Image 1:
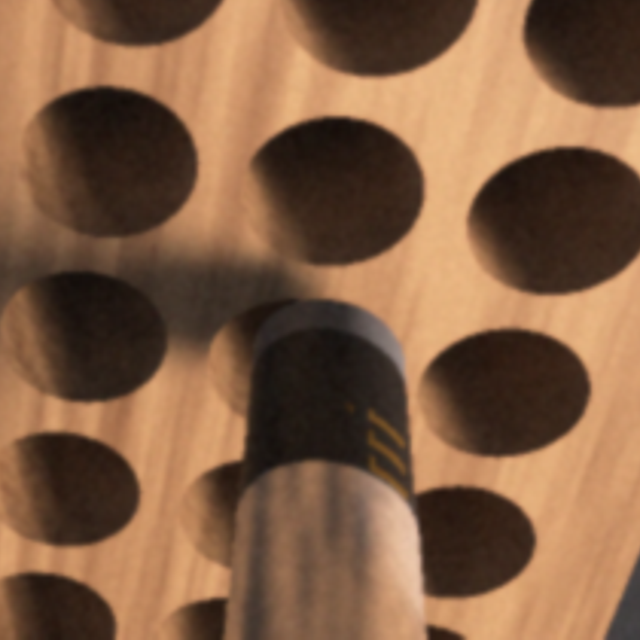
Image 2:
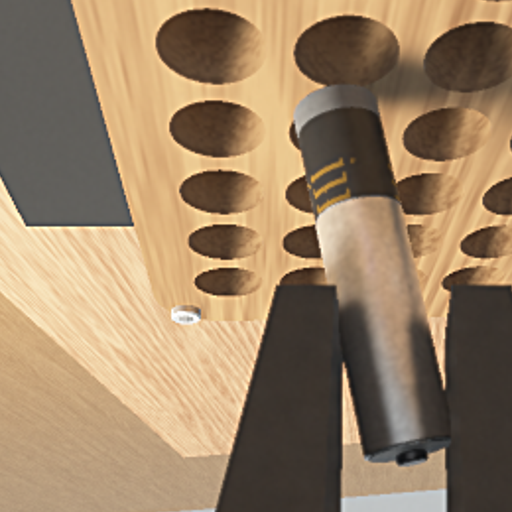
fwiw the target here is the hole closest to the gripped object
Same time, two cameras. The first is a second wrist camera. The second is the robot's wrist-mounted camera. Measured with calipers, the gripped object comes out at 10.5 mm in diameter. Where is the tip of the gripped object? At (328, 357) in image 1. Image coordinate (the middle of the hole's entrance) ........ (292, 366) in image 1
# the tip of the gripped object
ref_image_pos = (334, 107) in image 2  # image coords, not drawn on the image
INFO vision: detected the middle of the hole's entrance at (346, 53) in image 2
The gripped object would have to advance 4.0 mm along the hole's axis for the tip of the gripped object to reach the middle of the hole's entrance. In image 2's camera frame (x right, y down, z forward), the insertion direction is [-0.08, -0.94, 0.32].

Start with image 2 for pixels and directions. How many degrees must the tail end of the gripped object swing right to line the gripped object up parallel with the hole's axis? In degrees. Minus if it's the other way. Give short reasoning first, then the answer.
Tip at (334, 107)
30 mm back along its center line: (384, 333)
If it were straight, that would be at (351, 332)
The difference has a component of 33.6 px right
At about 8.81 px/mm, that's 33.6 / 8.81 = 3.8 mm
Its tail end leans asin(3.8 / 30) = 7° that way, so its tip points left
=> -7
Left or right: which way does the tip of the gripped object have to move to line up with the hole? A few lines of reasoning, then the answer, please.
Tip at (334, 107), hole at (346, 53)
Gap along the axis ≈ 4.0 mm
Pushed straight in, it lands at (333, 80)
Its miss has a component of 15.9 px left
Scale that way ≈ 8.15 px/mm
Offset = 15.9 / 8.15 = 2.0 mm
=> Right
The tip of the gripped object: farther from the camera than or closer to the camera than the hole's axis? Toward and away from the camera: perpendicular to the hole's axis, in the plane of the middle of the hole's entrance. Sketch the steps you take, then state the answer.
Image 2: tip at (334, 107), hole at (346, 53)
Image 1: tip at (328, 357), hole at (292, 366)
Let g be the gap along the axis, d the offset away from image 2's camera, and s the offset to the right in image 2
s ≈ -2.0 mm
In image 2 it looks 6.1 mm out along the axis: 0.77 g + 0.64 d + 0.01 s = 6.1
In image 1 it looks -0.4 mm out along the axis: 0.69 g - 0.71 d - 0.09 s = -0.4
Solving: g = 4.0 mm, d = 4.7 mm
=> Farther
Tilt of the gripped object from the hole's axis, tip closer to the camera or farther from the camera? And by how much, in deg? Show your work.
If it were straight, the gripped object would be seen about 53° from end-on
It's seen about 57° from end-on
Its tail end leans 57 - 53 = 4° farther from the camera, so its tip points closer to the camera
=> 4° closer
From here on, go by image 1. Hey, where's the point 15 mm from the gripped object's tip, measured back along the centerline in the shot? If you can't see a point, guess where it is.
(326, 529)
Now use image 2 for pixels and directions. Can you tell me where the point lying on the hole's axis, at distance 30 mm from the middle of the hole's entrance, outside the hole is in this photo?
(364, 280)
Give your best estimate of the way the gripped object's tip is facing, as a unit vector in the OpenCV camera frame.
[-0.21, -0.95, 0.25]
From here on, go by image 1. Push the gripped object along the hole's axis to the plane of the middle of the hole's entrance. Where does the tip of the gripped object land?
(321, 317)
